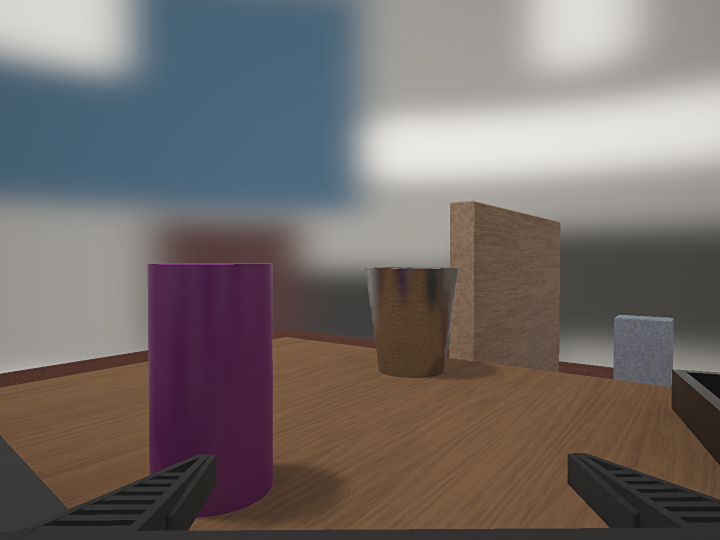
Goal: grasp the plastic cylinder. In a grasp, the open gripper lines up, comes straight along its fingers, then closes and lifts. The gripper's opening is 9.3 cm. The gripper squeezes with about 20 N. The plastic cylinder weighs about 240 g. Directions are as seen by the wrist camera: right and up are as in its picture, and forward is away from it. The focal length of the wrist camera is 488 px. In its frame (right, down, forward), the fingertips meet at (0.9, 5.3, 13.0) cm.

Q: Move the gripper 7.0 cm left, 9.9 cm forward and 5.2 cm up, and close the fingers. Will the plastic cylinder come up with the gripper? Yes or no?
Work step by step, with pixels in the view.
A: Open fingertips: (129, 271) and (329, 271)
Their height above the table: 10.4 cm
Way in: clear.
The fingers overlap it by 2.3 cm from their tips.
Width at the pads: 5.5 cm
Once gripped, the pads press on it about 15° from head-on.
Weight: about 240 g
Center of mass: (212, 375)
The pads can hold that.
Answer: Yes

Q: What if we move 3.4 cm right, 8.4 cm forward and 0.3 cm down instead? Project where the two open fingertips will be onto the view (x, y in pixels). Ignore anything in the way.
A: (350, 397) and (562, 396)

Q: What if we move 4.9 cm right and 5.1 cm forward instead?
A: (391, 413) and (641, 412)

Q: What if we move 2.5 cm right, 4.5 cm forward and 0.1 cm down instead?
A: (324, 419) and (583, 418)

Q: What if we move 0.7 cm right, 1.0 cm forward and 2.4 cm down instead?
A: (250, 538) and (574, 536)

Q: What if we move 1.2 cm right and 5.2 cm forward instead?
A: (290, 412) and (539, 411)

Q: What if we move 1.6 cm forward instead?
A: (232, 447) and (544, 446)
